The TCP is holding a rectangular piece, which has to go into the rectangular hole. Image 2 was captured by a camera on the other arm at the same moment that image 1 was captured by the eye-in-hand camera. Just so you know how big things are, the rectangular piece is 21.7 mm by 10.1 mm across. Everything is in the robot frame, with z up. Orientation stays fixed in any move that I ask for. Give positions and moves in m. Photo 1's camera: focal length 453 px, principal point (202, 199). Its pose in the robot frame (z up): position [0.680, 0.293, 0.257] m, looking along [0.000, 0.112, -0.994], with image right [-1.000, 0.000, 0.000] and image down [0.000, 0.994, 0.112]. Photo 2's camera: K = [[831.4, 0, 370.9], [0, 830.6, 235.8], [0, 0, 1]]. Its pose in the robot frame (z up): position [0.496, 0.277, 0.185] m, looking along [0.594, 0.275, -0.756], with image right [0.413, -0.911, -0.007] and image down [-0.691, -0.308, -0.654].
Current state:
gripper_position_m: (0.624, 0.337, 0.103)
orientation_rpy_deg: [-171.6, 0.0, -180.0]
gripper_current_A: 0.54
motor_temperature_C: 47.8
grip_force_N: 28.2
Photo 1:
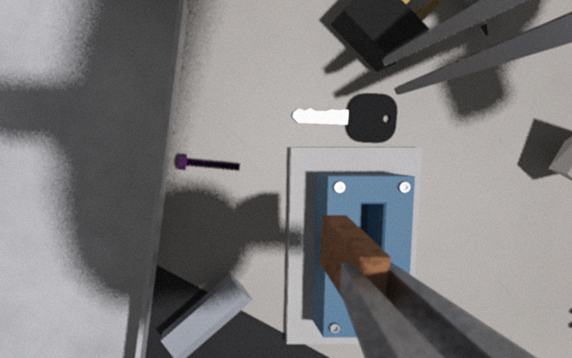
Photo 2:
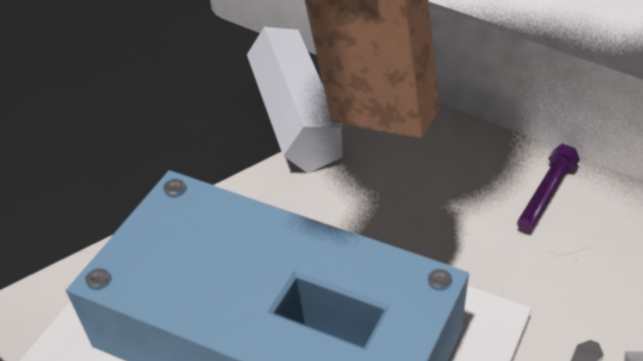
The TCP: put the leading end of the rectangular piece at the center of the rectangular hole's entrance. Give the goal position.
(0.594, 0.338, 0.070)
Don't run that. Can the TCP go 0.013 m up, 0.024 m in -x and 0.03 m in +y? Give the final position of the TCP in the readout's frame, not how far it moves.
(0.600, 0.367, 0.116)
